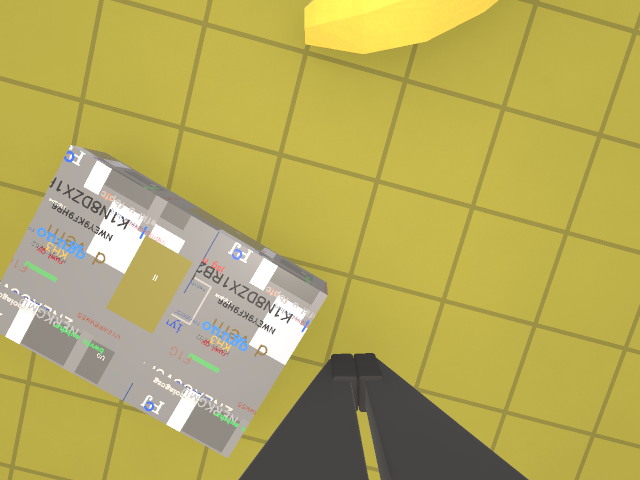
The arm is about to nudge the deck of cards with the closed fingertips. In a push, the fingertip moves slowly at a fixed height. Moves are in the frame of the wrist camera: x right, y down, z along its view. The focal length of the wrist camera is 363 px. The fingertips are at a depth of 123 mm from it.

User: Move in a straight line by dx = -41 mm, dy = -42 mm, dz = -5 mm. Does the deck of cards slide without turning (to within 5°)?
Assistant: No.
